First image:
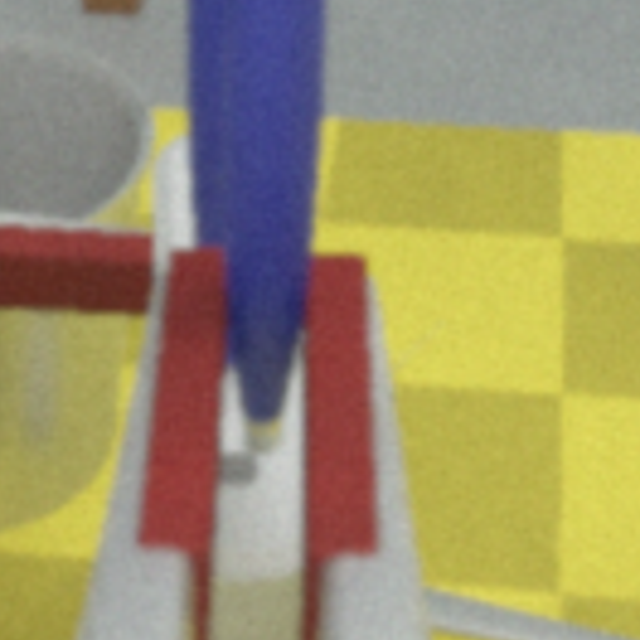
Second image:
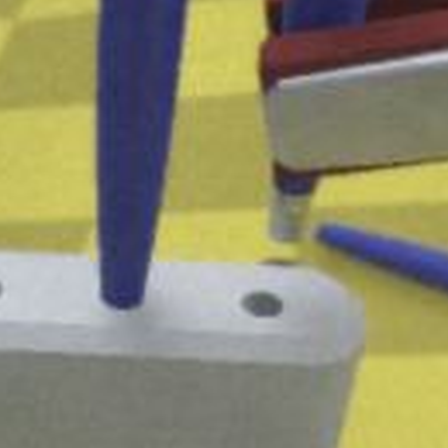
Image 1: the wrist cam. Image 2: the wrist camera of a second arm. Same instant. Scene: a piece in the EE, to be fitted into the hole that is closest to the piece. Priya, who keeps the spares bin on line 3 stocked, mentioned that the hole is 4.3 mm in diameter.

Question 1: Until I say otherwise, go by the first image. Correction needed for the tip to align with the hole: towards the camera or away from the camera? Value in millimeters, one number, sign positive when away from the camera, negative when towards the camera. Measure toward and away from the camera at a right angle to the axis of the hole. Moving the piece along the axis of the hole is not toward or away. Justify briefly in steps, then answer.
The first image: tip at (261, 439), hole at (238, 468)
The second image: tip at (286, 233), hole at (262, 304)
Let g be the gap along the axis, d the offset away from the first image's camera, and s the offset to the right in the first image
s ≈ 2.2 mm
In the first image it looks 2.8 mm out along the axis: 0.53 g + 0.85 d - 0.01 s = 2.8
In the second image it looks 7.2 mm out along the axis: 0.8 g - 0.04 d + 0.6 s = 7.2
Solving: g = 7.3 mm, d = -1.2 mm
Final answer: 1.2
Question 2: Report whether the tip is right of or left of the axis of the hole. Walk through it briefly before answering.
Tip at (261, 439), hole at (238, 468)
Gap along the axis ≈ 7.3 mm
Pushed straight in, it lands at (260, 480)
Its miss has a component of 22.4 px right
Scale that way ≈ 10.39 px/mm
Offset = 22.4 / 10.39 = 2.2 mm
Final answer: Right
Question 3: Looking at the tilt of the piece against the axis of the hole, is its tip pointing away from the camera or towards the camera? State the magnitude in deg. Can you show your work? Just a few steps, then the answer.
Tip at (261, 439)
50 mm back along its center line: (275, 52)
If it were straight, that would be at (274, 54)
The difference has a component of 2.5 px away from the camera
At about 9.88 px/mm, that's 2.5 / 9.88 = 0.3 mm
Its tail end leans asin(0.3 / 50) = 0° that way
Final answer: 0°
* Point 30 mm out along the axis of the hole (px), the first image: (241, 276)
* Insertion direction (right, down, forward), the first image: [-0.05, 0.62, 0.78]
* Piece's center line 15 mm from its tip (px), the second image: (310, 94)
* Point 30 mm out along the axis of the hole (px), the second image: (310, 23)
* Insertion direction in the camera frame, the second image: [-0.06, 0.69, 0.72]
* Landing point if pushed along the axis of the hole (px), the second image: (275, 292)
